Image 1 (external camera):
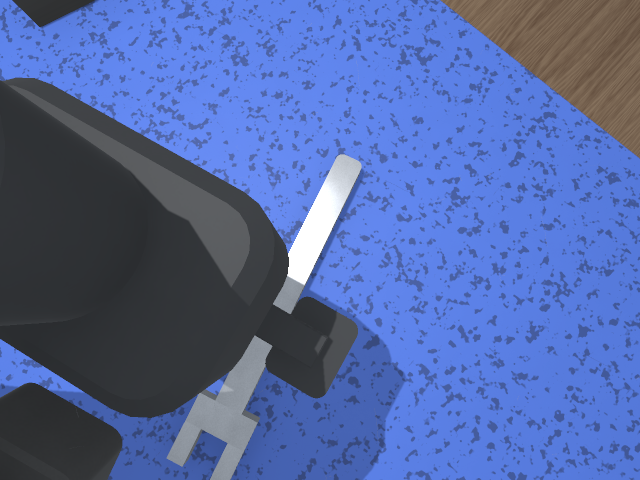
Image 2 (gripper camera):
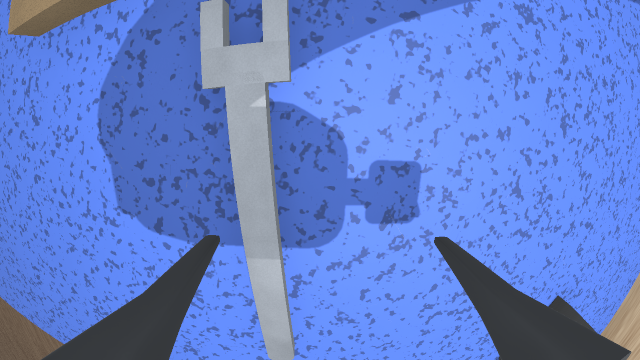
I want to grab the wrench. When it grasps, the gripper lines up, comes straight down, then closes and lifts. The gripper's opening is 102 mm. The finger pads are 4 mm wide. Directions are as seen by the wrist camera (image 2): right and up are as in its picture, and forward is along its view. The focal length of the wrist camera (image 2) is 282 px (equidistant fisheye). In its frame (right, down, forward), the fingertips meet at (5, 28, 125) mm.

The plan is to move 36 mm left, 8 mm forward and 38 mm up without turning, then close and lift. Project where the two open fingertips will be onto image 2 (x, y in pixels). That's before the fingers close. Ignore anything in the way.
(162, 159) and (360, 161)

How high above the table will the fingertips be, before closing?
5 mm

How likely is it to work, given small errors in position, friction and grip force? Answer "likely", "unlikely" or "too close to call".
likely

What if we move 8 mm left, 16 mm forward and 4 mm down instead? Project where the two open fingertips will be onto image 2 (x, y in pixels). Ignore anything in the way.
(215, 239) and (408, 242)

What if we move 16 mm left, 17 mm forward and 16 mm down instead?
(205, 258) and (393, 262)

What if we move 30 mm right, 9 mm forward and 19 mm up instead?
(284, 198) and (477, 199)

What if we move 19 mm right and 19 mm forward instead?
(266, 232) and (450, 231)

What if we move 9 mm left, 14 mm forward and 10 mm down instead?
(213, 251) and (406, 253)
